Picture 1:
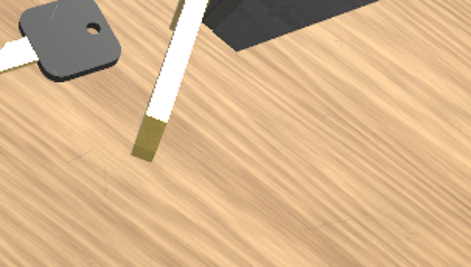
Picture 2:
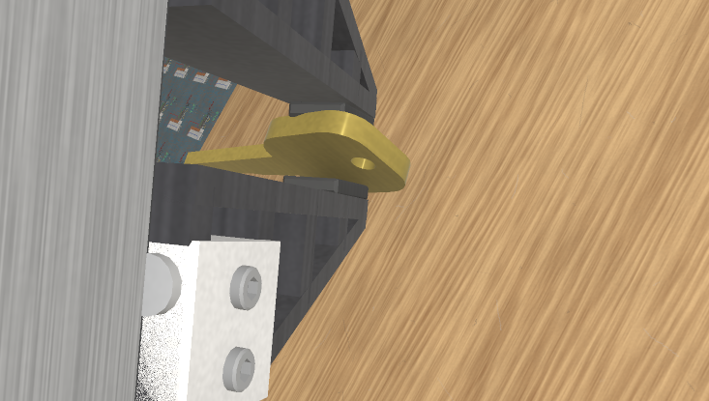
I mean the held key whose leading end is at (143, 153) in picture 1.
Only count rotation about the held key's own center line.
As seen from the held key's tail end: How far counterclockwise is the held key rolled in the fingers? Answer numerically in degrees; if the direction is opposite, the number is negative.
-21

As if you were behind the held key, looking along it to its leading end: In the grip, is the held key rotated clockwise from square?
Yes

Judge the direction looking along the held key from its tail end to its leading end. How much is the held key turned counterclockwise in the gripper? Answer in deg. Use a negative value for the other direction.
-21
